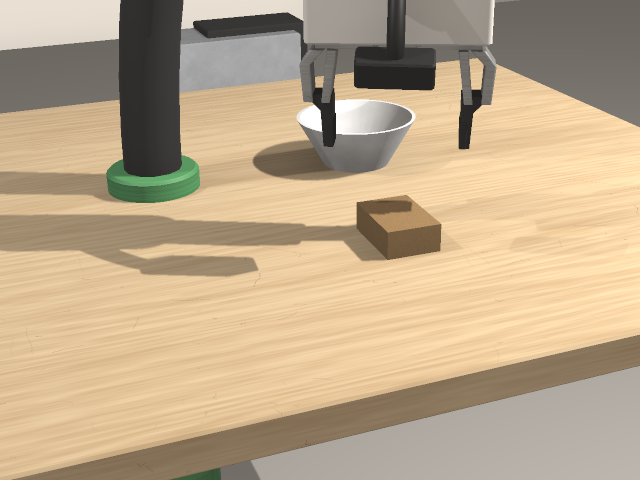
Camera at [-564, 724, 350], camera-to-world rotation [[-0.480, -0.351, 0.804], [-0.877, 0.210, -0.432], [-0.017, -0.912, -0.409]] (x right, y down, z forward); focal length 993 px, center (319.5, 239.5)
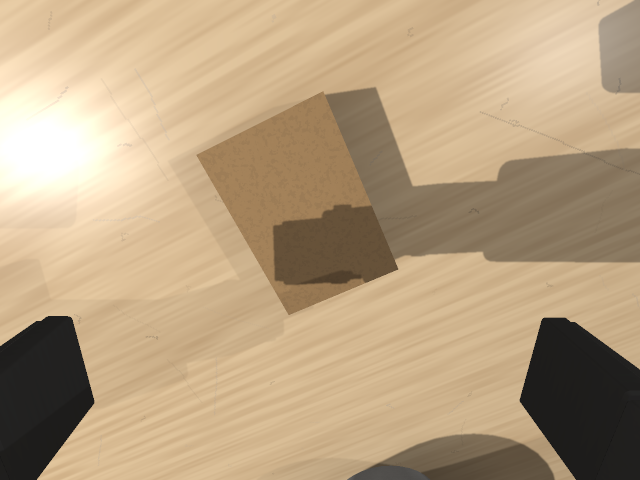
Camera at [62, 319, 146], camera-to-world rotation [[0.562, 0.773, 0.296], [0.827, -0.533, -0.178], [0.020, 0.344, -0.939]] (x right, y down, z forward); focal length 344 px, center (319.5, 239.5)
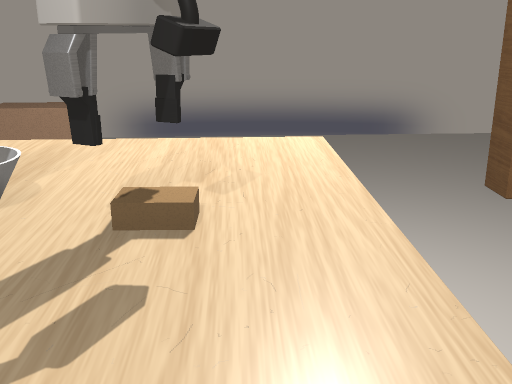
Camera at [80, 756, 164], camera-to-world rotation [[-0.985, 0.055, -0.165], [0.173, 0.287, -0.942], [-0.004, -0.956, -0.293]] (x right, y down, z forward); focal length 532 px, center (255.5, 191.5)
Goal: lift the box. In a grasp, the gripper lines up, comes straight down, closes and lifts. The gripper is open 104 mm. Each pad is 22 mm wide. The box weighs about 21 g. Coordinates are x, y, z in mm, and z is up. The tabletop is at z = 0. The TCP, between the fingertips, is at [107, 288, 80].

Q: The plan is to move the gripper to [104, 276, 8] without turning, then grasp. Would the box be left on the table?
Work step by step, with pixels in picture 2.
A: Open fingertips: [165, 257] and [404, 259]
Their height above the table: 8 mm
Way in: clear.
The fingers overlap it by 17 mm from their tips.
Width at the pads: 51 mm
Once gripped, the pads press on it about 5° from head-on.
Weight: about 21 g
Center of mass: [304, 207], 26 mm horizontally from the middle of where it's gripped
The pads can hold that.
Answer: No.
